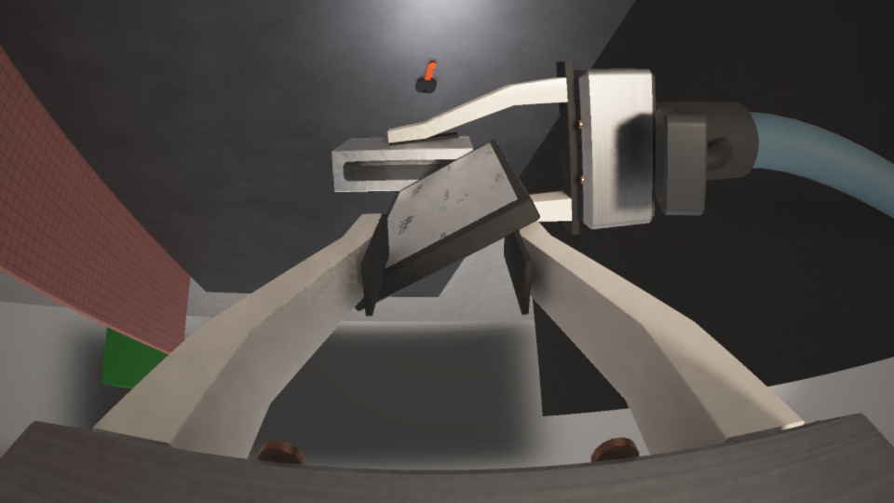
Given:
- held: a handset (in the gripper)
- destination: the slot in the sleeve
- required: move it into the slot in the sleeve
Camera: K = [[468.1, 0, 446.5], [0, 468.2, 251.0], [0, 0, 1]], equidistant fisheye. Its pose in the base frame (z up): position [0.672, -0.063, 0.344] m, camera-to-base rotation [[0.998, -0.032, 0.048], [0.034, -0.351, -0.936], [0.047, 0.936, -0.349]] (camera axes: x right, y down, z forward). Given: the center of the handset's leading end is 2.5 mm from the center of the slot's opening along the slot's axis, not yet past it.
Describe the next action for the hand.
Turn the handset 29 deg clockwise, as seen from its tail end. Move the handset 25.7 mm to the left. Then push it straight in.
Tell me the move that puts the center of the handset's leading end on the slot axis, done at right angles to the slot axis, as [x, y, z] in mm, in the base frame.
[-25.7, -0.7, -1.3]
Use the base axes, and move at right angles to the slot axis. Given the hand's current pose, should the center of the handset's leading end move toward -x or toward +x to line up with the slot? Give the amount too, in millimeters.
25.7 mm -x
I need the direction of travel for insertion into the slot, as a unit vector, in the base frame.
[0.05, -0.74, -0.67]
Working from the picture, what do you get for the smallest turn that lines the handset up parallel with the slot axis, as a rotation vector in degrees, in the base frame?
[0, 1, -1]
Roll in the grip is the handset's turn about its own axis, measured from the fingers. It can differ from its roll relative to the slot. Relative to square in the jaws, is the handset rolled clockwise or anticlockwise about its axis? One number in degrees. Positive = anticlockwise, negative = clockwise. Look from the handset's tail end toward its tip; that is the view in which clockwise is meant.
+29
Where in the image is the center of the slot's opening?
(402, 170)
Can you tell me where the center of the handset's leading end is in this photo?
(447, 171)
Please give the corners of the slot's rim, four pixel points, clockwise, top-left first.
(342, 161), (462, 159), (462, 179), (343, 181)
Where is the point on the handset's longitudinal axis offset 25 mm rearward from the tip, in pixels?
(446, 180)
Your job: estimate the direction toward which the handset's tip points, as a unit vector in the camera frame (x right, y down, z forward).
[0.02, -0.36, 0.93]
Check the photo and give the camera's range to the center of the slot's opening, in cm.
26.5 cm
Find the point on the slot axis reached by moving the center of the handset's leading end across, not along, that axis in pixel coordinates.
(401, 171)
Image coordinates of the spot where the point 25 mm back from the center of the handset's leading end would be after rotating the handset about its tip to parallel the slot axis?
(447, 181)
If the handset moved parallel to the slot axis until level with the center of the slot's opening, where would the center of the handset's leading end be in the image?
(447, 170)
